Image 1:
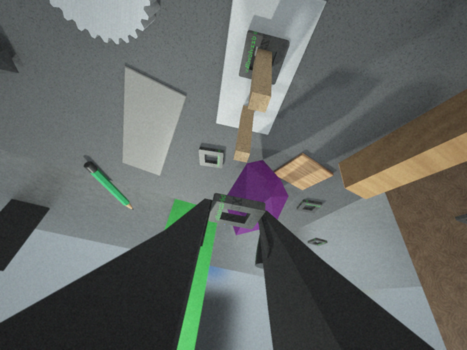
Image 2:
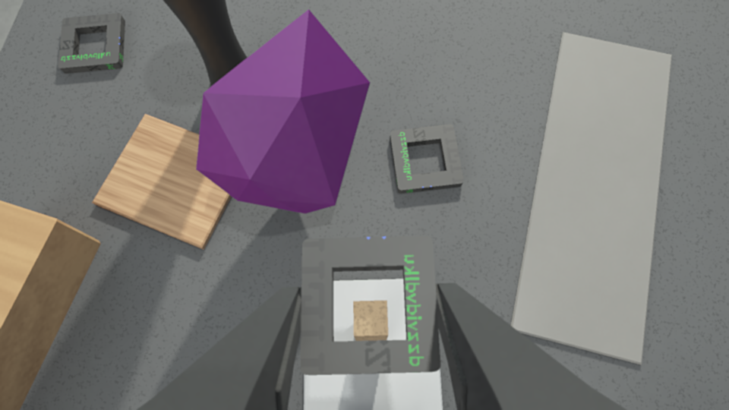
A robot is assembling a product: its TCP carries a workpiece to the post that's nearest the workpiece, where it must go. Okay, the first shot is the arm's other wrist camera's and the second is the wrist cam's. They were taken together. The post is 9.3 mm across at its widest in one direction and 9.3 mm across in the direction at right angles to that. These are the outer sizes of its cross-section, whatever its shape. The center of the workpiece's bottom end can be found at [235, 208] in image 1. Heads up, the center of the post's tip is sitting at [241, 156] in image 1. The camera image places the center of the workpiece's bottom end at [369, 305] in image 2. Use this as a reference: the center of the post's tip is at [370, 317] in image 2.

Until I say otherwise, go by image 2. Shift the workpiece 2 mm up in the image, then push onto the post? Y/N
Yes. It's already straight, so go ahead.
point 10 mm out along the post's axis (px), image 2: [370, 313]
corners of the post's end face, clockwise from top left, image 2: [353, 301], [387, 300], [388, 335], [353, 336]
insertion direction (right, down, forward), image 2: [0.01, 0.32, 0.95]
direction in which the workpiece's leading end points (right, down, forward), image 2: [0.01, 0.32, 0.95]
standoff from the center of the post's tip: 39 mm
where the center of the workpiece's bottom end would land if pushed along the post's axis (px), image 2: [370, 325]
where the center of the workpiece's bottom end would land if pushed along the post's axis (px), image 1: [242, 154]
